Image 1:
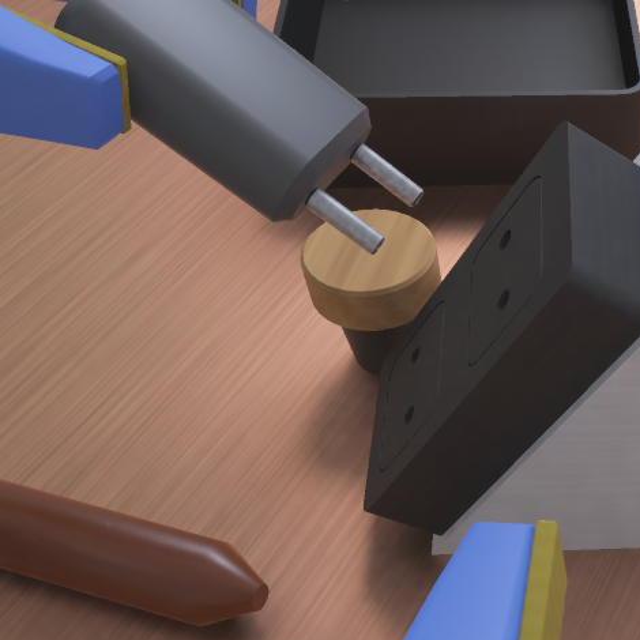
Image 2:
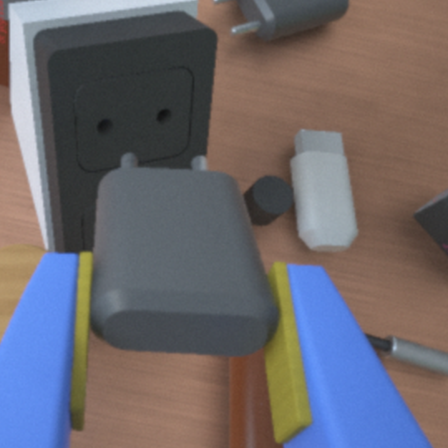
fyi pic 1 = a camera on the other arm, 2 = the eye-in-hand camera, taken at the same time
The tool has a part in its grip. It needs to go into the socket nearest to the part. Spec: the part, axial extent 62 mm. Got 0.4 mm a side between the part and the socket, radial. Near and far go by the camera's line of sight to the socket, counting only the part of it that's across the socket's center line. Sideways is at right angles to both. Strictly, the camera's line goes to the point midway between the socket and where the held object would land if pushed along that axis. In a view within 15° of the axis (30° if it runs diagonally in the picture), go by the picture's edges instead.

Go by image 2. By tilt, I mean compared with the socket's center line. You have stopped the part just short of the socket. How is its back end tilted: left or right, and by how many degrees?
Left, 15.6°
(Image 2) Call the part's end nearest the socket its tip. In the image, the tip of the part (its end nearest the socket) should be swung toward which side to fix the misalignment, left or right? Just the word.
left
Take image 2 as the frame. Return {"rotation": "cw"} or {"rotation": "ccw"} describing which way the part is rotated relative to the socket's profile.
{"rotation": "cw"}
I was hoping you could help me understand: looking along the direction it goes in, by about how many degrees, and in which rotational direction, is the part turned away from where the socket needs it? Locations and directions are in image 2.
3.7° clockwise
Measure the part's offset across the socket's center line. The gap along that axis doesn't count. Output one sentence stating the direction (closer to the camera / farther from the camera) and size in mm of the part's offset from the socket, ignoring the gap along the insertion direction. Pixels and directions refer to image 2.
The part is 1 mm farther from the camera.
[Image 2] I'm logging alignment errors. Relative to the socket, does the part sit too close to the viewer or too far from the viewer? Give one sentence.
It sits too far from the viewer.
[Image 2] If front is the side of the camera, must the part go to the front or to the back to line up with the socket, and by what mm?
To the front, 1 mm.
